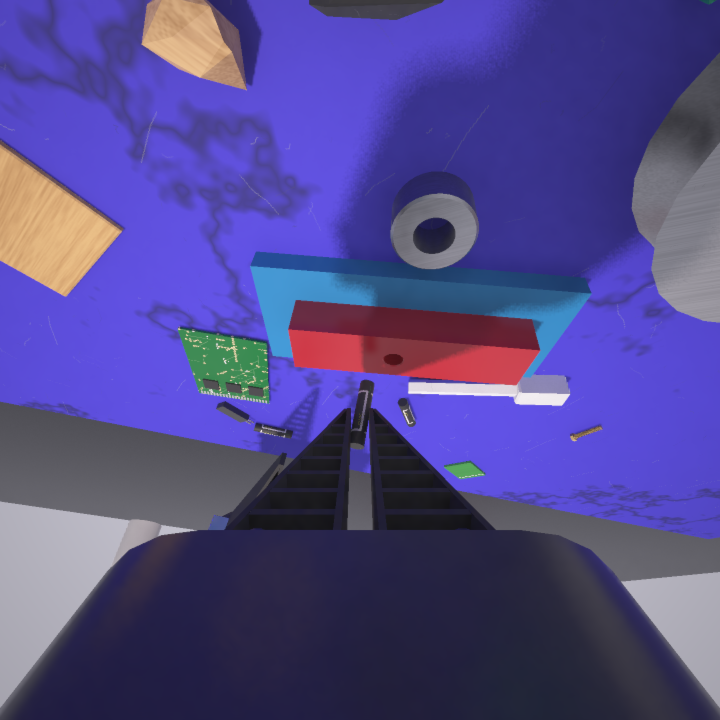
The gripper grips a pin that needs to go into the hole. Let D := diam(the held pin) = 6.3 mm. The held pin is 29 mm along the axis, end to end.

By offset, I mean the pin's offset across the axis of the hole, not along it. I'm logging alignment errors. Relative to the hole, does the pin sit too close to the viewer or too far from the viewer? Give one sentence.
It sits too far from the viewer.

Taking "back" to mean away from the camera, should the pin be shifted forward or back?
forward

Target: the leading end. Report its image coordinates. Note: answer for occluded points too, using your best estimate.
(367, 383)

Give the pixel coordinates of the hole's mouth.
(393, 360)

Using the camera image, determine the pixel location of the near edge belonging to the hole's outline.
(393, 354)

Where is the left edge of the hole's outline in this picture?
(383, 359)

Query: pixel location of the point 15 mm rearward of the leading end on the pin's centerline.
(361, 414)

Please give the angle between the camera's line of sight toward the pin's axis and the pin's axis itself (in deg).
59

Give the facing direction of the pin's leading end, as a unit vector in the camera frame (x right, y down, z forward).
[0.17, -0.81, 0.56]

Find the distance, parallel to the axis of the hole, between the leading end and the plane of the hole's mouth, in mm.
9.5 mm

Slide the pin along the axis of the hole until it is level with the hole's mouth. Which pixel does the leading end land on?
(368, 365)
